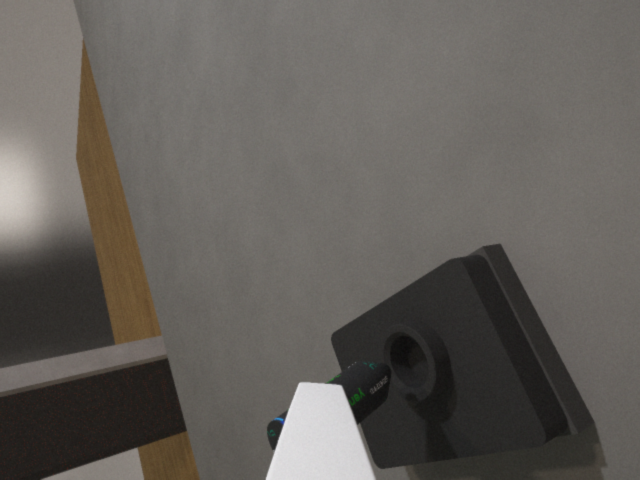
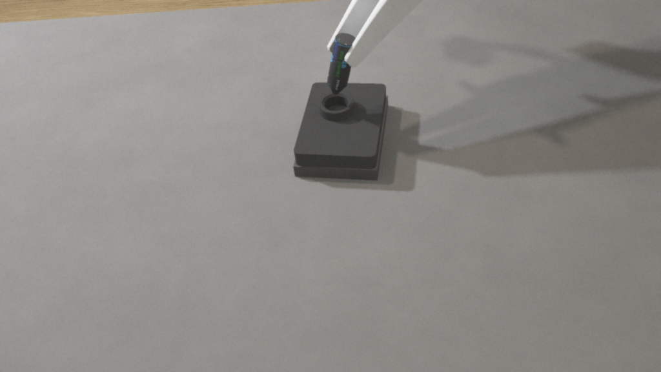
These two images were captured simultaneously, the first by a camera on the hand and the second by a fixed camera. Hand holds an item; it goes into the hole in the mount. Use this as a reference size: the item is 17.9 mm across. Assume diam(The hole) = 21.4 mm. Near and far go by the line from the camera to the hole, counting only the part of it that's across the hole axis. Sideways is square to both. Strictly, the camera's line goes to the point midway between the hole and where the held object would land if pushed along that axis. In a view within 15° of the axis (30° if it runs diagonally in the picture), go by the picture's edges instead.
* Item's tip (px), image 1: (385, 369)
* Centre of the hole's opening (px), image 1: (404, 363)
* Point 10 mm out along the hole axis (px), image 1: (386, 369)
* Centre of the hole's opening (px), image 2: (336, 101)
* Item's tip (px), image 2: (335, 92)
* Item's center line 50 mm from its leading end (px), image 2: (345, 42)
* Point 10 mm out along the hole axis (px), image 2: (335, 92)
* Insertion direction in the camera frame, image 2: [0.09, 0.70, 0.71]
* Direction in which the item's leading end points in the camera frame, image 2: [-0.15, 0.70, 0.69]
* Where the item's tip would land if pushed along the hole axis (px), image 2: (336, 102)
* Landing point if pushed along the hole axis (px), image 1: (404, 363)
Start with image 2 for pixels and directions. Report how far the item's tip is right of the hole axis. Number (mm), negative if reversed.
0.0
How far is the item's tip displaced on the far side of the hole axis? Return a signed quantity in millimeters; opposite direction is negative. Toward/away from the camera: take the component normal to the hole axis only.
-0.3
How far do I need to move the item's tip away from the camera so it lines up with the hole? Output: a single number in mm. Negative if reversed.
0.3
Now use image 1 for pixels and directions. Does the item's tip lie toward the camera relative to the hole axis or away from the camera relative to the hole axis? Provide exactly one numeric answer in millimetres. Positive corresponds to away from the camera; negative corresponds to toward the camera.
0.3
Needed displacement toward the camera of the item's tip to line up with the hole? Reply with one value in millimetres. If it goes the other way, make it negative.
0.3
